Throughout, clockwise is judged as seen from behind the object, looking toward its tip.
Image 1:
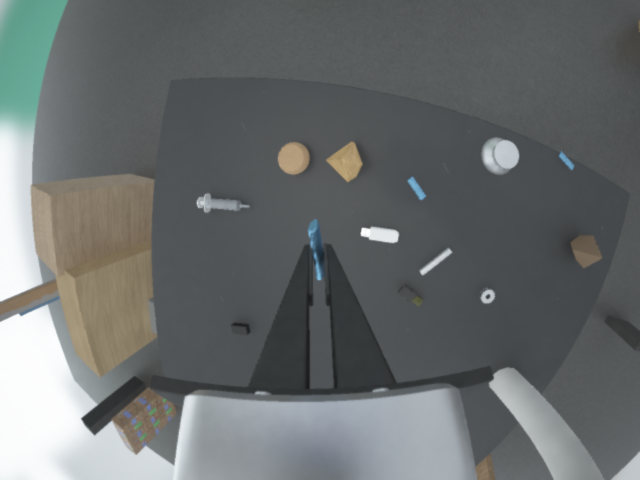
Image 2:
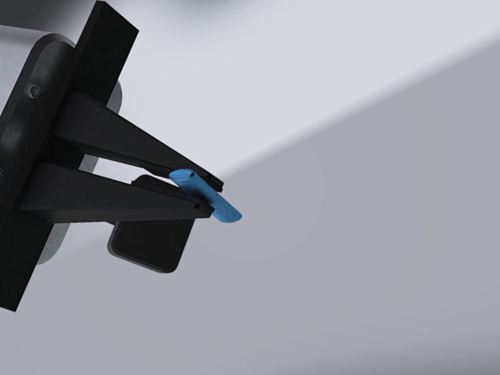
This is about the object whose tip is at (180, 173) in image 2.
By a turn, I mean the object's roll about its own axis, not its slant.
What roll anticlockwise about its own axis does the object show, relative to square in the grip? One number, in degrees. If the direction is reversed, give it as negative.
-14.9
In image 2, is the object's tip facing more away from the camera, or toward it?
toward
